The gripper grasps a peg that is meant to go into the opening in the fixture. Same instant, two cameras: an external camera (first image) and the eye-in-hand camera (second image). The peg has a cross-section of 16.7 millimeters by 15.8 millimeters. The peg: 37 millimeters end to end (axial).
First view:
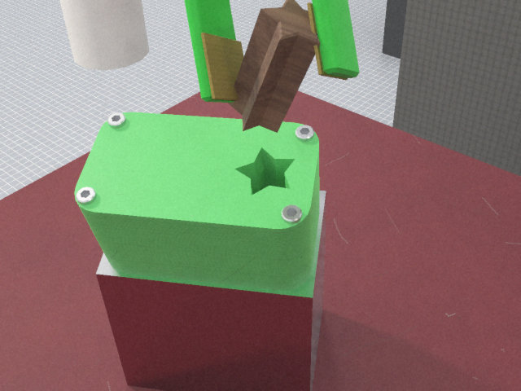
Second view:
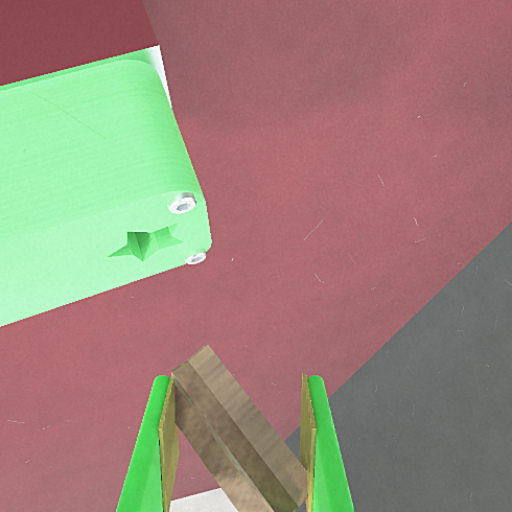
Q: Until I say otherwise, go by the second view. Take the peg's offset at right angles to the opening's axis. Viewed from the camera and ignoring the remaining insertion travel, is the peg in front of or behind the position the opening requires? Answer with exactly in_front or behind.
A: behind
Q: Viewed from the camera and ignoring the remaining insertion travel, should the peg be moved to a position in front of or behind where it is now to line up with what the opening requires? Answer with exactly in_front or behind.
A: in_front
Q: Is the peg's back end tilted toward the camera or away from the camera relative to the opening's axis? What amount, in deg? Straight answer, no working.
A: away, 1°
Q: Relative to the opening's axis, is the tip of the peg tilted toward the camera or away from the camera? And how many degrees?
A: toward, 1°
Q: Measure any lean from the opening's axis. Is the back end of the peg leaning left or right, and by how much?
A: Right, 20°
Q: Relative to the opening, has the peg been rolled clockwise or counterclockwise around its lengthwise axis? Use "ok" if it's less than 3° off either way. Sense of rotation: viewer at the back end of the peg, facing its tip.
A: ok
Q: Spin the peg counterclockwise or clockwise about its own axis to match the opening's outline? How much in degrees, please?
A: 0°
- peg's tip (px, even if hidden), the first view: (256, 113)
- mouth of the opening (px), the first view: (266, 171)
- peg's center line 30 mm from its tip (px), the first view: (286, 40)
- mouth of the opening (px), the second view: (148, 243)
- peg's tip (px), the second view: (184, 366)
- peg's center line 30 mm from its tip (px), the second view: (268, 478)
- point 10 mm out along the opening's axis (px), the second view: (158, 278)
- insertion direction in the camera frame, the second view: [-0.34, -0.83, 0.43]
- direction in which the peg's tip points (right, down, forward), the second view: [-0.65, -0.70, 0.32]
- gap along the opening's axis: 31.3 mm
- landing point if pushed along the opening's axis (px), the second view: (149, 248)
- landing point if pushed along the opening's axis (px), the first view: (264, 179)
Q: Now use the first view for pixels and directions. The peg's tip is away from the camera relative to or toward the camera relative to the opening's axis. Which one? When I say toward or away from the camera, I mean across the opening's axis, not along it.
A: toward
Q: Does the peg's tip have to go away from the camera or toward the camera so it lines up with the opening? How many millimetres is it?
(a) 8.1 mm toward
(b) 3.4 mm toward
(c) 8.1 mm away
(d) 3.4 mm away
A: d
